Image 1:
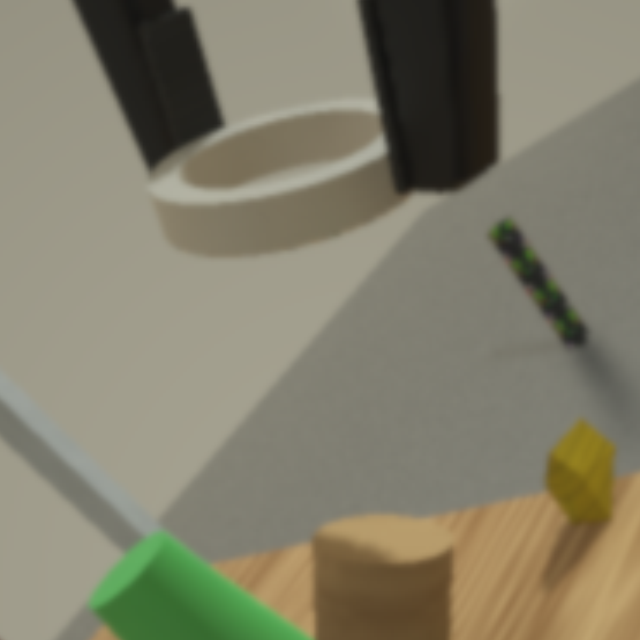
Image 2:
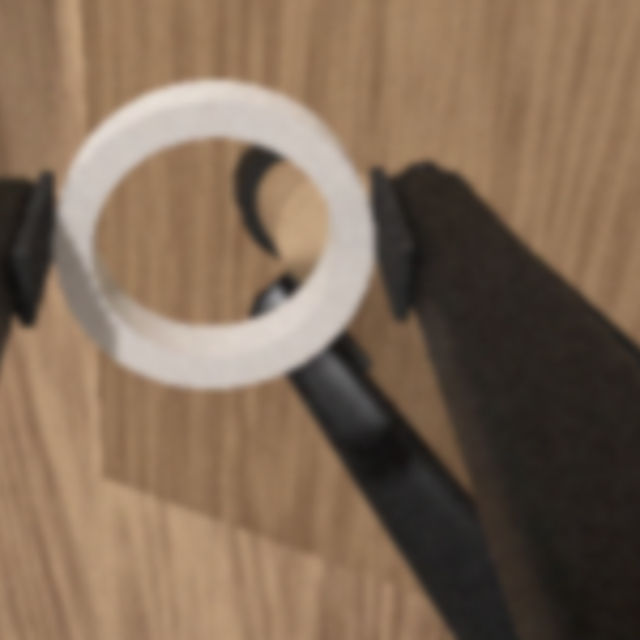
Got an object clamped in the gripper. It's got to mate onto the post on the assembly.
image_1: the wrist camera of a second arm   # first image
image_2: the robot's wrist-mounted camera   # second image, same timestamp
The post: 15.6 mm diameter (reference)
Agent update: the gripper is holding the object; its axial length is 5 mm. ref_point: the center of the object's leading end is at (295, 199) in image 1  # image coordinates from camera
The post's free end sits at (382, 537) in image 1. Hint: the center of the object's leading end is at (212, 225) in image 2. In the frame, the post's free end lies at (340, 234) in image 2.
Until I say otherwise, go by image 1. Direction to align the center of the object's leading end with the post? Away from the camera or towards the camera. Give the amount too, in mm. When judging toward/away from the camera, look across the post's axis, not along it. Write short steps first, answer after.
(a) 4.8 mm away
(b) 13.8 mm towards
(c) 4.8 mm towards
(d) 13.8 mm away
Leading end at (295, 199), post at (382, 537)
Gap along the axis ≈ 34.0 mm
Pushed straight on, it lands at (304, 500)
Its miss has a component of 38.4 px away from the camera
Scale that way ≈ 2.78 px/mm
Offset = 38.4 / 2.78 = 13.8 mm
Answer: b
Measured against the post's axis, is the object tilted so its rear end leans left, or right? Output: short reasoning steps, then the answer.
Leading end at (295, 199)
10 mm back along its center line: (269, 100)
If it were straight, that would be at (291, 95)
The difference has a component of 21.3 px left
At about 9.72 px/mm, that's 21.3 / 9.72 = 2.2 mm
Its rear end leans asin(2.2 / 10) = 13° that way, so its leading end points right
Answer: Left
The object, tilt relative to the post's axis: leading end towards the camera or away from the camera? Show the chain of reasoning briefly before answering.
If it were straight, the object would be seen about 89° from end-on
It's seen about 73° from end-on
Its rear end leans 89 - 73 = 16° towards the camera, so its leading end points away from the camera
Answer: Away
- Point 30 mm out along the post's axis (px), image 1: (383, 247)
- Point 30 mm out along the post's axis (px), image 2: (373, 262)
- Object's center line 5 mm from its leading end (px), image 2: (214, 248)
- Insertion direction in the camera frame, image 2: [-0.02, 0.01, 1.00]
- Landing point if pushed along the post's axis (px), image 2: (211, 201)
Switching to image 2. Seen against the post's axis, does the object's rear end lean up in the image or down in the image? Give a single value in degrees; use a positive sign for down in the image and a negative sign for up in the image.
21
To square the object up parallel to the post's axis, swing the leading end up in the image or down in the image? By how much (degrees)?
21° down
